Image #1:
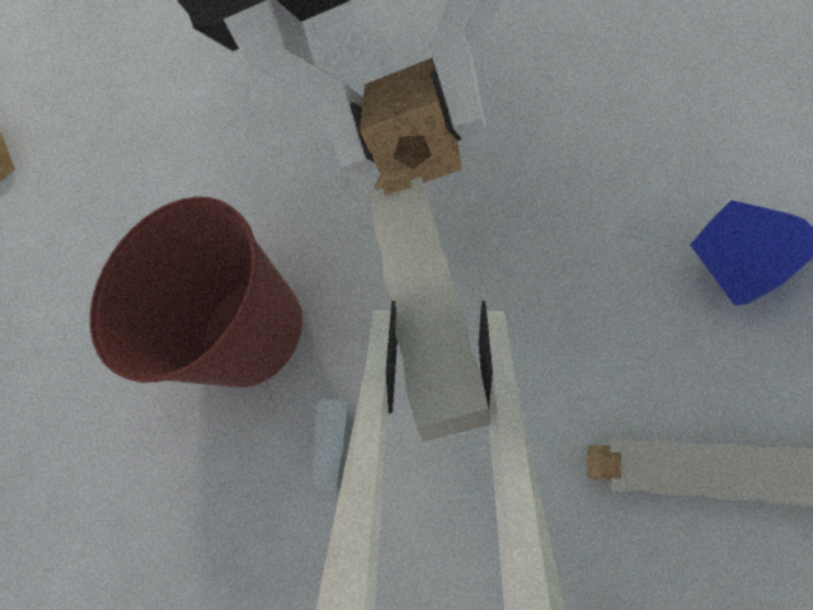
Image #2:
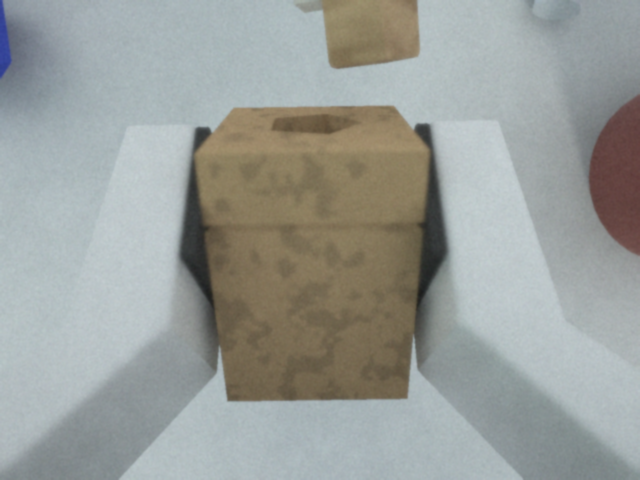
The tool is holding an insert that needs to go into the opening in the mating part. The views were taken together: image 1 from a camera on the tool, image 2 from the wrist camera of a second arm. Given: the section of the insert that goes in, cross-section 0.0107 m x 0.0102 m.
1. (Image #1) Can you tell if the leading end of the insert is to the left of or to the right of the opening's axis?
left

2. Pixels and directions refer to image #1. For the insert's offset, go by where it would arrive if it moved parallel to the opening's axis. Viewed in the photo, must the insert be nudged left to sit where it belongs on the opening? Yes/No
No

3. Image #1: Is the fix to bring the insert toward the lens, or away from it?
Toward the lens, 5.2 mm.

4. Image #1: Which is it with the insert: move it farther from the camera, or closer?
Move it closer to the camera, 5.2 mm.

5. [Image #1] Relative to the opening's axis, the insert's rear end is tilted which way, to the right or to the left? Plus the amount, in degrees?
8.8° right

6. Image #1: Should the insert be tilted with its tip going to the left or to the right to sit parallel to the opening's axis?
right

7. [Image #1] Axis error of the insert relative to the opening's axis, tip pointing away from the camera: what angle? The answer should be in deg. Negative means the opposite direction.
-6.0

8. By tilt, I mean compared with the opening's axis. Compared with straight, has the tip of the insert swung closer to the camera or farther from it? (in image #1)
closer

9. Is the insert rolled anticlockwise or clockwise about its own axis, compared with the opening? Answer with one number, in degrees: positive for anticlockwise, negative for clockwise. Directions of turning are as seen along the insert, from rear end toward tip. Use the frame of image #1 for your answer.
-7.9

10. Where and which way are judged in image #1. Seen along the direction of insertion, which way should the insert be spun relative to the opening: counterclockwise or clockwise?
It should be spun counterclockwise.

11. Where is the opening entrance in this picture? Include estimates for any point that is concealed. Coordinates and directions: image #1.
(412, 151)

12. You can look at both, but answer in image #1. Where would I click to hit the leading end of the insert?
(393, 179)

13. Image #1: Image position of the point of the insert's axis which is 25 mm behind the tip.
(408, 238)

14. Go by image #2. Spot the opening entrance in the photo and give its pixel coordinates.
(312, 123)

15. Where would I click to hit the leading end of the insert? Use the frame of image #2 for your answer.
(371, 63)

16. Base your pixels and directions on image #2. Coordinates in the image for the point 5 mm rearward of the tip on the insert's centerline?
(367, 16)

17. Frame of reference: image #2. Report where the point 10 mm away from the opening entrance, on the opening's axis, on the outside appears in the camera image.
(311, 29)

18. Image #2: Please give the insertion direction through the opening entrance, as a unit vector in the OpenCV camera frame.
[0.01, 0.90, 0.44]

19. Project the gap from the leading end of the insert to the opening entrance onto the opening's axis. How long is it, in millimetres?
6.2 mm

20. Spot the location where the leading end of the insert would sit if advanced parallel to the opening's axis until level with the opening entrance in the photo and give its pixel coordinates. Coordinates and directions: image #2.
(369, 117)

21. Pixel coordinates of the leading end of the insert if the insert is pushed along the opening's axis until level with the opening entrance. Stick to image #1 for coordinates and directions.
(393, 167)

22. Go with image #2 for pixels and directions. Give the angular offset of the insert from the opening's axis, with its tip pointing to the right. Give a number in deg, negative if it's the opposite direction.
6.6

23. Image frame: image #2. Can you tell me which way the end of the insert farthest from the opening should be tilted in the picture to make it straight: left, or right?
Right

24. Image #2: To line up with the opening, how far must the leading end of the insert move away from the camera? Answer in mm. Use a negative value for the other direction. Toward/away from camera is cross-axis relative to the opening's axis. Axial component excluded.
-3.3

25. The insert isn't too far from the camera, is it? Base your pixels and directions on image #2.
Yes, it is.
